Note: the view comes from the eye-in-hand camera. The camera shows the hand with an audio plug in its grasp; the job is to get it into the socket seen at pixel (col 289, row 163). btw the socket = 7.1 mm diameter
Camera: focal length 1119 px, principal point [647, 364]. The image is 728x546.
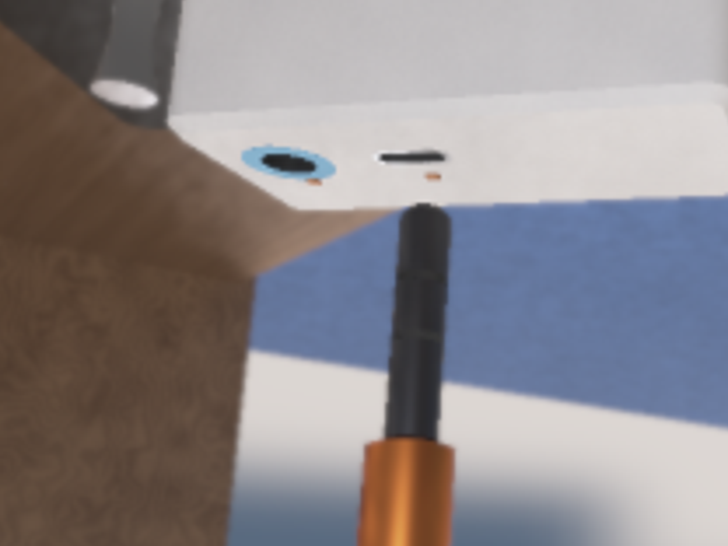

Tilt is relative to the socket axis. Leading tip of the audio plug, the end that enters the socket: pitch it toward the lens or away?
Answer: Toward the lens
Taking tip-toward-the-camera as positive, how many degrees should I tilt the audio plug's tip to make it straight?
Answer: 6.2 degrees
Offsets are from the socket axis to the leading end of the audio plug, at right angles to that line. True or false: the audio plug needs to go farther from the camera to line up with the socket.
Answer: True
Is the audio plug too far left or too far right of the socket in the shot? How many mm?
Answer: Right, 17.2 mm
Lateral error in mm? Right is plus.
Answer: 17.2 mm
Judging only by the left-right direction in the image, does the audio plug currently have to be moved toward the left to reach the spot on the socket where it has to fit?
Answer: Yes
